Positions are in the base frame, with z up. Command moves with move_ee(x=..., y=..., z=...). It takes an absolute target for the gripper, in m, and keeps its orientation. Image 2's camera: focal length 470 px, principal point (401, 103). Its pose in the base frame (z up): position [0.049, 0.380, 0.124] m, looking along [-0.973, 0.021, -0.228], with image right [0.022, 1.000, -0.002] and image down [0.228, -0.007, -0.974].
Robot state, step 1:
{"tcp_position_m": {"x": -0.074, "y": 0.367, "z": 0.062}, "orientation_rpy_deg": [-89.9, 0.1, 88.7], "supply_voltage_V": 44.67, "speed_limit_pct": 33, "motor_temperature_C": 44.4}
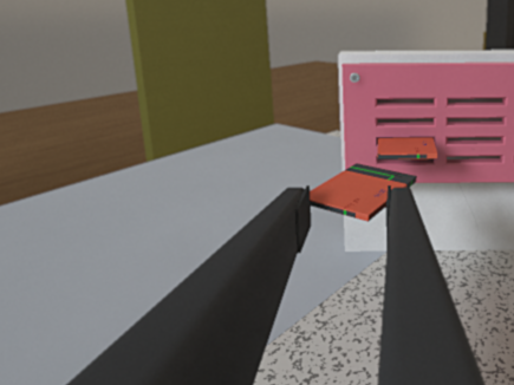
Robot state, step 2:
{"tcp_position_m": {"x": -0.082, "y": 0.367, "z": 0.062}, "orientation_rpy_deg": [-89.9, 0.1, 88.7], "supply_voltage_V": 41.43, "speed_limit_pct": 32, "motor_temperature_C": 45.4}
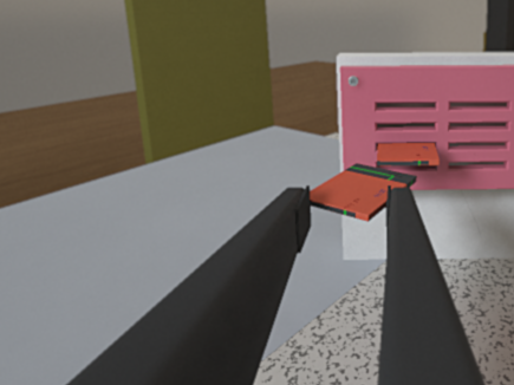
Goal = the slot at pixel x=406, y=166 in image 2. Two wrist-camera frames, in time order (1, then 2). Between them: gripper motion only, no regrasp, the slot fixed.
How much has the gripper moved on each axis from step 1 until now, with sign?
{"x": -0.008, "y": 0.000, "z": 0.000}
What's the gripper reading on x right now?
-0.082 m
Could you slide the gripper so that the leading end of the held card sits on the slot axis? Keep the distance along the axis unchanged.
move_ee(x=-0.082, y=0.375, z=0.051)
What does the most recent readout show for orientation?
[-89.9, 0.1, 88.7]
